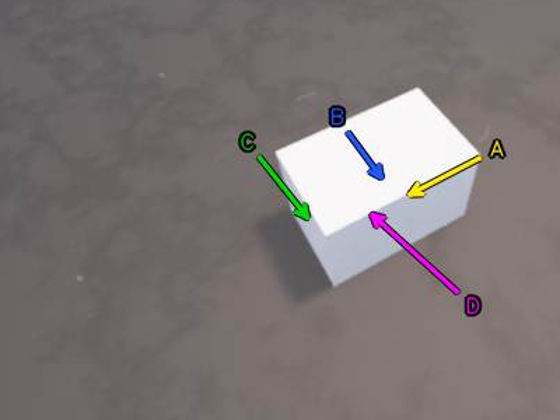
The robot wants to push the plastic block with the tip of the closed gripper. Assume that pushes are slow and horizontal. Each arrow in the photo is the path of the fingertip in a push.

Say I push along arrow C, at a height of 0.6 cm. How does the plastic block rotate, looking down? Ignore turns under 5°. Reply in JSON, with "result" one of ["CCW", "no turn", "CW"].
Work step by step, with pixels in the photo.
The push goes from [259, 157] to [307, 217].
In the photo, it goes mostly down.
The center of mass is at [377, 185]. Projected to the push's height, it's at [377, 204].
The push's line passes left of the center of mass.
Pushing down, left of the center of mass, turns it counterclockwise.
Answer: {"result": "CCW"}
